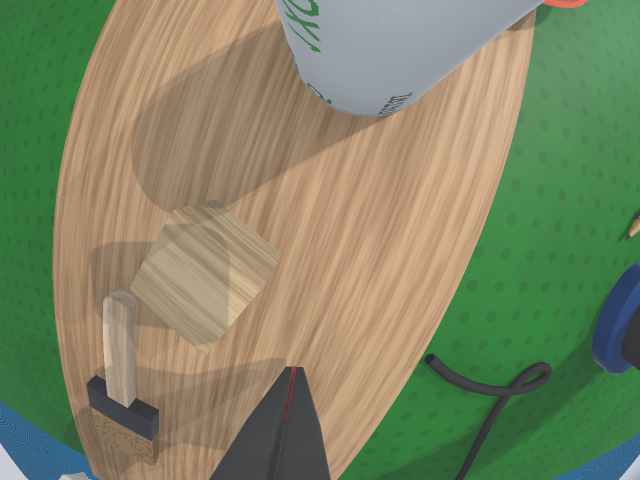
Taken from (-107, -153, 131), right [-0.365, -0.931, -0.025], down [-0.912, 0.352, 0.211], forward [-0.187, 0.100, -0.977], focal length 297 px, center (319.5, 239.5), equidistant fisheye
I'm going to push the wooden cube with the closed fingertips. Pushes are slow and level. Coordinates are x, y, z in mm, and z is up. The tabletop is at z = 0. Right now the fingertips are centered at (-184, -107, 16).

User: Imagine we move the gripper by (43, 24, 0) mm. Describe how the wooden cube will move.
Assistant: It slides, and turns clockwise by about 30° (seen from above).

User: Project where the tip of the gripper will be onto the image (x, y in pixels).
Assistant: (211, 309)

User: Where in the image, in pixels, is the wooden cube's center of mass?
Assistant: (208, 271)
